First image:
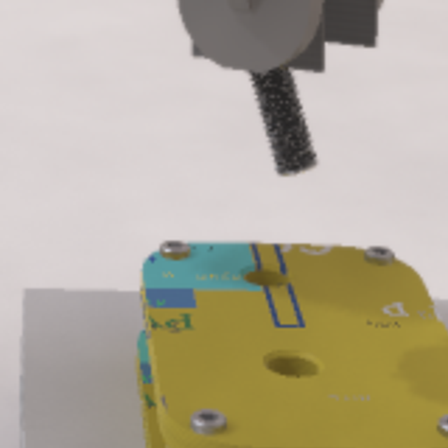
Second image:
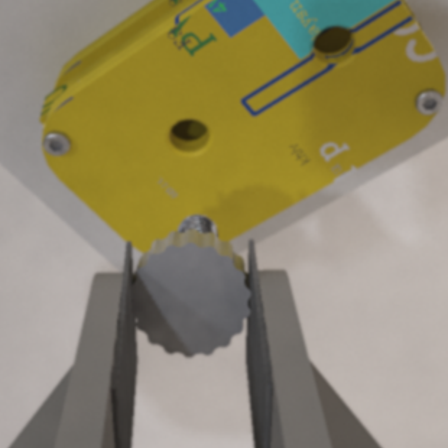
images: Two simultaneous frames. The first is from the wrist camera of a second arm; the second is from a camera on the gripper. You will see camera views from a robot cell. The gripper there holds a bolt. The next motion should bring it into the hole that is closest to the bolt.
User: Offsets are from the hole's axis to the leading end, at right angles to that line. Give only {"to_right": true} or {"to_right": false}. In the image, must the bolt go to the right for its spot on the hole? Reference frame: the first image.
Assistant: {"to_right": true}
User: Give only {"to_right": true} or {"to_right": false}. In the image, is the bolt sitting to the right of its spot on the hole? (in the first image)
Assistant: {"to_right": false}
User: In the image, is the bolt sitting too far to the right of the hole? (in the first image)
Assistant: No
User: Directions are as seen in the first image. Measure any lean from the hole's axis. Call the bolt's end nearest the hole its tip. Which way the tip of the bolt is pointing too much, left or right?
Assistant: It points too much to the right.
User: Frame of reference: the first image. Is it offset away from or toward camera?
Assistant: Away
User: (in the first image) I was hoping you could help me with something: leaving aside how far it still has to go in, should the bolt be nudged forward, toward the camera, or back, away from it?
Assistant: forward
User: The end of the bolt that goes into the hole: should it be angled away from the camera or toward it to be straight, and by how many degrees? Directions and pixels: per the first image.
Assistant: Away from the camera, 7.0°
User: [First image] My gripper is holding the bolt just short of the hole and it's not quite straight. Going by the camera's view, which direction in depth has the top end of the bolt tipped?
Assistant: Away from the camera
